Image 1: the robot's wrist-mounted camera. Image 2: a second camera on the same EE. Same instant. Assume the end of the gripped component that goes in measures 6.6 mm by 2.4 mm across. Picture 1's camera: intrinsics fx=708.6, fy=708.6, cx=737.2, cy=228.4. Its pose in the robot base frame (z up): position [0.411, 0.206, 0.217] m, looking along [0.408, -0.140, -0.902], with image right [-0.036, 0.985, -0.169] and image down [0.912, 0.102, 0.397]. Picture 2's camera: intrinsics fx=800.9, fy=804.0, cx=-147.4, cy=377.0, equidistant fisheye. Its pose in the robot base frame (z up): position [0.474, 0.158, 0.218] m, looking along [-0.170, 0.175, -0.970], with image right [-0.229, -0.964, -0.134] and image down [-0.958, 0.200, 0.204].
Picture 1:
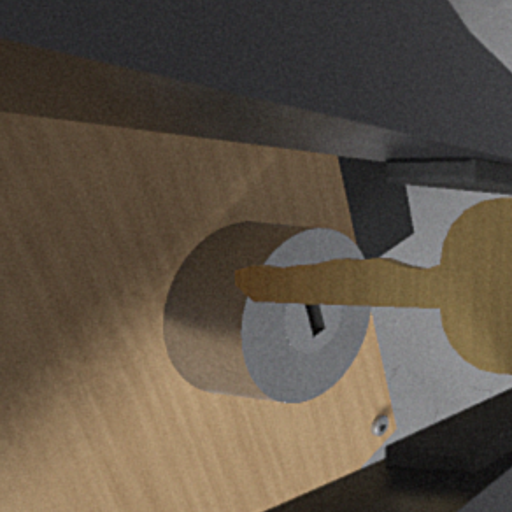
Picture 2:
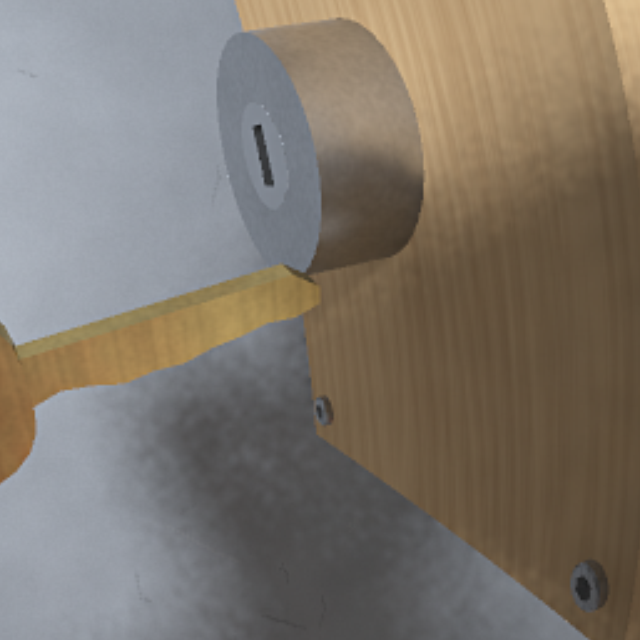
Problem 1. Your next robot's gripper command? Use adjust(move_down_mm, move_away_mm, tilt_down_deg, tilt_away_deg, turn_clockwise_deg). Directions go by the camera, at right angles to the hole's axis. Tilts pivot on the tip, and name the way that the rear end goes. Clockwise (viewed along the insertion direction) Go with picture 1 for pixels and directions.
adjust(4.4, 18.3, 4, 2, -23)
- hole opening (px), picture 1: (314, 314)
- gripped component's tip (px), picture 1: (242, 277)
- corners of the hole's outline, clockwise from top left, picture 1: (303, 300), (316, 291), (325, 328), (313, 338)
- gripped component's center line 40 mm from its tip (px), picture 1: (506, 284)
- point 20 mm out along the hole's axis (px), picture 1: (426, 327)
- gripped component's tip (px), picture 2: (314, 289)
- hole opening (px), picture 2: (263, 155)
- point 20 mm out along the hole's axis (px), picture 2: (102, 188)
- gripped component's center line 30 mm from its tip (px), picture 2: (40, 375)
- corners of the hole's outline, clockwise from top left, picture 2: (252, 126), (261, 124), (274, 186), (265, 186)
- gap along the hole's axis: 2 mm
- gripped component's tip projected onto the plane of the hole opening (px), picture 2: (332, 284)
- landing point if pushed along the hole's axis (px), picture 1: (228, 275)
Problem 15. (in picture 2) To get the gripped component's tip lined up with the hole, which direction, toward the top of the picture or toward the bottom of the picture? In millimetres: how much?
up, 15 mm
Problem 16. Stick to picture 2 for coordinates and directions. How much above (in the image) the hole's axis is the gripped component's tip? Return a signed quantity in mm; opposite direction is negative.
-15
